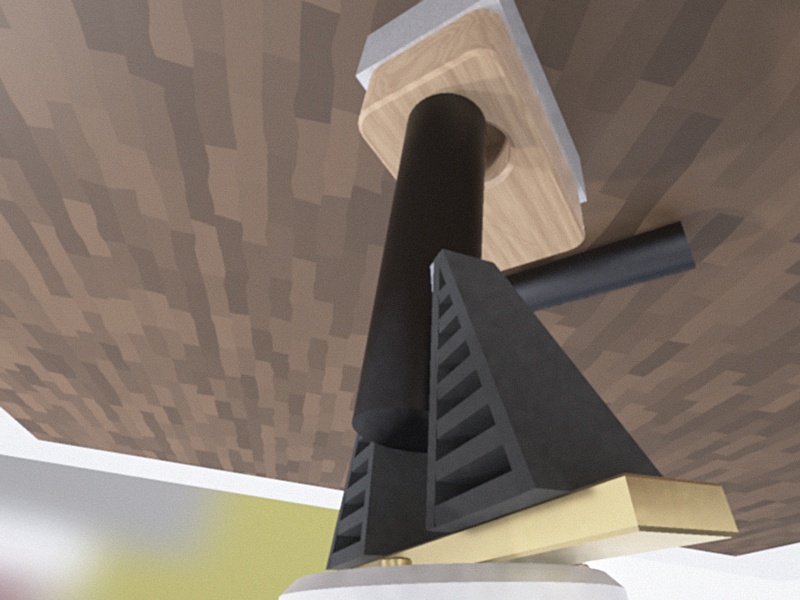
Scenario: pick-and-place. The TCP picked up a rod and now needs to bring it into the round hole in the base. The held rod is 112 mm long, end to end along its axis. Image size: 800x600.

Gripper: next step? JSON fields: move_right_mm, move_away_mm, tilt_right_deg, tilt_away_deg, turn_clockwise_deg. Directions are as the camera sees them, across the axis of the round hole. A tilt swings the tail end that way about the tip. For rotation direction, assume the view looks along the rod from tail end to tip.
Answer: {"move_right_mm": 10.1, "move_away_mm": 13.9, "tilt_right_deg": 1, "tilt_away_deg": -2, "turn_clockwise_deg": 0}
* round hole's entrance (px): (472, 158)
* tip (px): (446, 129)
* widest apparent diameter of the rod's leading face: 79 px
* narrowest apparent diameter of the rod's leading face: 68 px
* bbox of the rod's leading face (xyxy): [407, 93, 486, 160]
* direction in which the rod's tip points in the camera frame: [0.12, -0.82, 0.56]
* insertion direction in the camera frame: [0.11, -0.79, 0.60]
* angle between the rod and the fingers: 8 degrees
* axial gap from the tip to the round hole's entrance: 0.23 cm
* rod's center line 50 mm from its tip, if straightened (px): (437, 227)
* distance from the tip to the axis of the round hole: 1.71 cm
